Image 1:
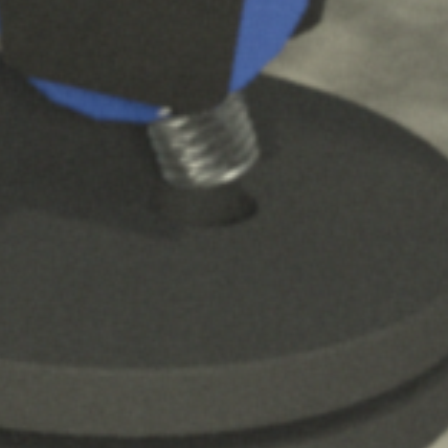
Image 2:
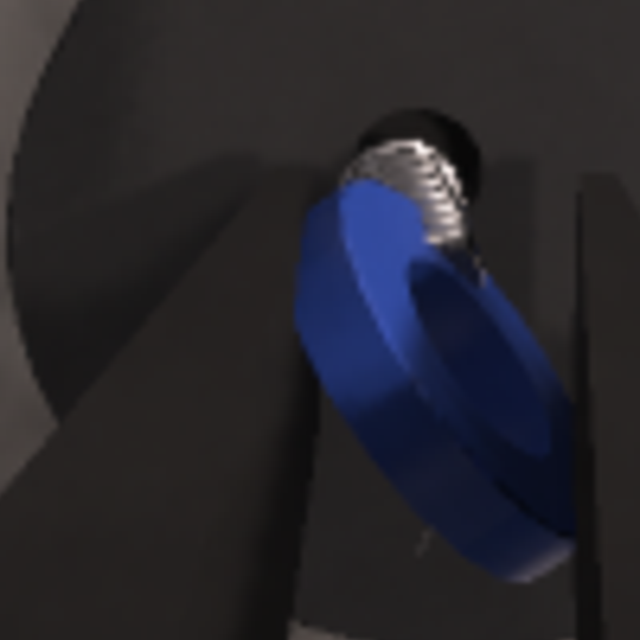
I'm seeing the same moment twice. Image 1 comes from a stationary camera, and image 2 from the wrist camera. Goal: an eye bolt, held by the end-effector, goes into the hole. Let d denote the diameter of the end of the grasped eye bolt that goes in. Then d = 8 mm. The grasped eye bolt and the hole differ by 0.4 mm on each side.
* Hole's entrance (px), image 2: [417, 170]
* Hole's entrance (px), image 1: [202, 203]
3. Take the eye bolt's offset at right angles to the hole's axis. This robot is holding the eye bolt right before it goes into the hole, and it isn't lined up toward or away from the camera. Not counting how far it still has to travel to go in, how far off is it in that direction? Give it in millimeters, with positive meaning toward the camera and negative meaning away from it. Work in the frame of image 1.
-1 mm
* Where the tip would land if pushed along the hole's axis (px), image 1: [209, 198]
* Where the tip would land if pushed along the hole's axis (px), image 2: [398, 169]
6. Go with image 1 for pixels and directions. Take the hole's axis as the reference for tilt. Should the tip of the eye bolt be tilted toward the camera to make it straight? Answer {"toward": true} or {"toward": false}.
{"toward": true}
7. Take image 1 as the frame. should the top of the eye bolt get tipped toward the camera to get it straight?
no
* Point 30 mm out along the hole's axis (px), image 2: [393, 372]
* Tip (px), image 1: [211, 165]
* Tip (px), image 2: [396, 186]
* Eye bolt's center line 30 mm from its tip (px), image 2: [483, 504]
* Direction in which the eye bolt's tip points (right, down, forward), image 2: [-0.20, -0.66, 0.73]
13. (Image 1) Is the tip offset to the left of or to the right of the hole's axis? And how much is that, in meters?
Right, 0.001 m
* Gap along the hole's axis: 0.003 m
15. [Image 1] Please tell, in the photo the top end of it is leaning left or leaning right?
left
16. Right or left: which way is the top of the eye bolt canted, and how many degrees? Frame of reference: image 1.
Left, 19 degrees
